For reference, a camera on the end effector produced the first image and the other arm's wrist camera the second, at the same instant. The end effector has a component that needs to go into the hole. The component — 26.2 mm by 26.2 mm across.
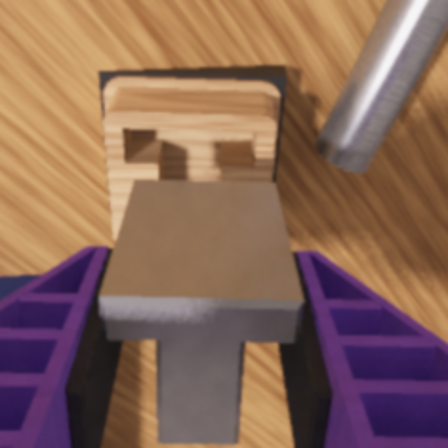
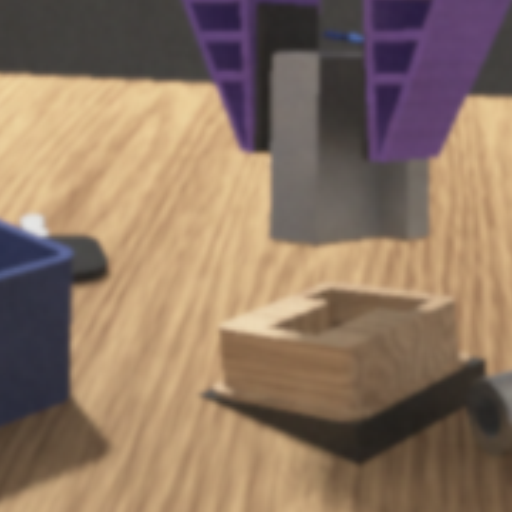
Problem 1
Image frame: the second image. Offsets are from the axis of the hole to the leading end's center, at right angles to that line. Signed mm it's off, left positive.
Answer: -1.2 mm

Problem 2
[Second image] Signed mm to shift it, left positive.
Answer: 1.2 mm

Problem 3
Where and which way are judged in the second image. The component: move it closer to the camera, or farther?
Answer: Farther

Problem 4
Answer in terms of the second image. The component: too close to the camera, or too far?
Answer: Too close

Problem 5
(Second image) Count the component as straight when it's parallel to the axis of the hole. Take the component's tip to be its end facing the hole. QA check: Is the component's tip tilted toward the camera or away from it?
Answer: The tip is tilted 6.1° toward the camera.

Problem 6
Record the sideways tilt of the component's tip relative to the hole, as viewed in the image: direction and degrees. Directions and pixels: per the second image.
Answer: Left, 6.1°
